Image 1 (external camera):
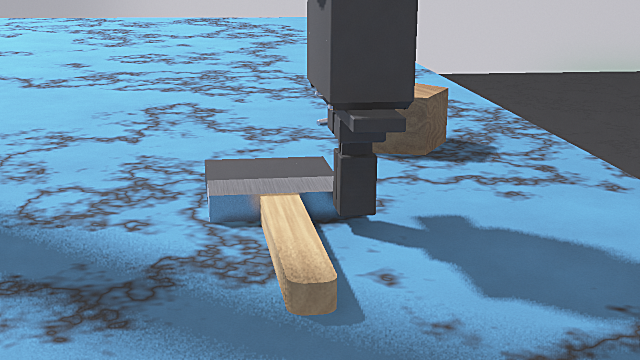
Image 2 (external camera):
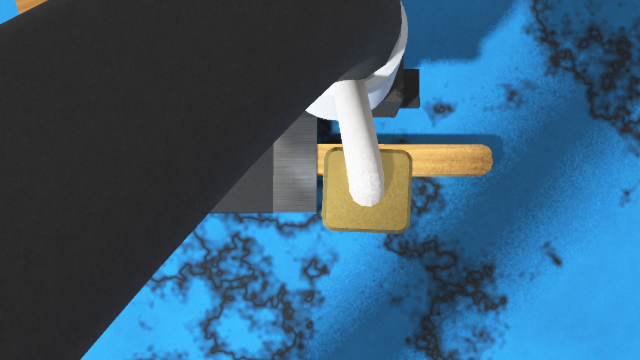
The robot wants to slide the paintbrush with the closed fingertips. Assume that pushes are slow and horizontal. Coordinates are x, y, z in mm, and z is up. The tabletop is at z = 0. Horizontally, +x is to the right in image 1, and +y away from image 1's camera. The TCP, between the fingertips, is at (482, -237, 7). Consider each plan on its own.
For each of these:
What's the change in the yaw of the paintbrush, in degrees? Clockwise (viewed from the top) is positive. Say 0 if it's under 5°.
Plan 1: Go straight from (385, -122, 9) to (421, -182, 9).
0
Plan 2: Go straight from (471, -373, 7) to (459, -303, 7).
0
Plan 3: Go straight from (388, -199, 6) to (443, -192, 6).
20
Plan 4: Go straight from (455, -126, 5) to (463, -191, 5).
7
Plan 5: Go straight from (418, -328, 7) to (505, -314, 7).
-28
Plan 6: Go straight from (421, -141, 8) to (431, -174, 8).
0
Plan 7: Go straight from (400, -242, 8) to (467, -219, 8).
0
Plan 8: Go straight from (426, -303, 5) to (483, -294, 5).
-23
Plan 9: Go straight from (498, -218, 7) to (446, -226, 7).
0
